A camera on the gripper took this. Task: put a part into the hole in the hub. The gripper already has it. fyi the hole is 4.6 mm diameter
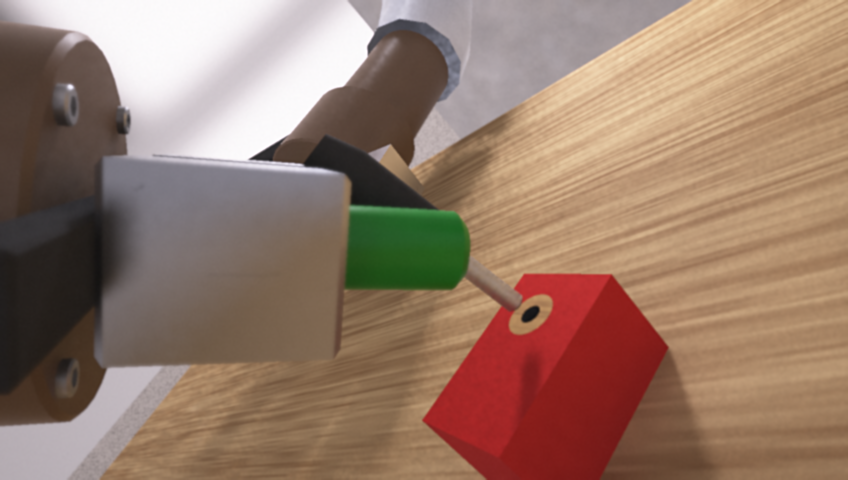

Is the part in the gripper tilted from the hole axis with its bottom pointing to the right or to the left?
Right
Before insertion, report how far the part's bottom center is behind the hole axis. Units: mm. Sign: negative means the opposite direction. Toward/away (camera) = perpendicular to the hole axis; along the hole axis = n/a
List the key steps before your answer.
Bottom at (517, 304), hole at (530, 314)
Gap along the axis ≈ 4.8 mm
Pushed straight in, it lands at (531, 320)
Its miss has a component of 5.7 px toward the viewer
Scale that way ≈ 2.78 px/mm
Offset = 5.7 / 2.78 = 2.1 mm
So: -2.1
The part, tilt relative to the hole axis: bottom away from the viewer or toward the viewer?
Toward
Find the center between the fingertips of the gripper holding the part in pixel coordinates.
(437, 240)
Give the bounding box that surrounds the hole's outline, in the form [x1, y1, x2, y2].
[521, 305, 540, 323]
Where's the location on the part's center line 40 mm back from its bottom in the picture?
(351, 177)
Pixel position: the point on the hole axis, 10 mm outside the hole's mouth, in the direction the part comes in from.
(500, 280)
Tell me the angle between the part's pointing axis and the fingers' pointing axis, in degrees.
34°
